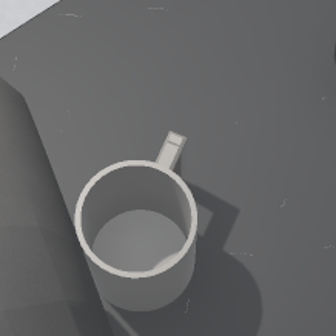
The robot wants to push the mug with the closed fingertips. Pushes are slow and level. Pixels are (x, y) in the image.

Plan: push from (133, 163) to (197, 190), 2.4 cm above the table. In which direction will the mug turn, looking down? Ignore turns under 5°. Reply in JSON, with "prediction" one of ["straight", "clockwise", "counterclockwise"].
{"prediction": "clockwise"}
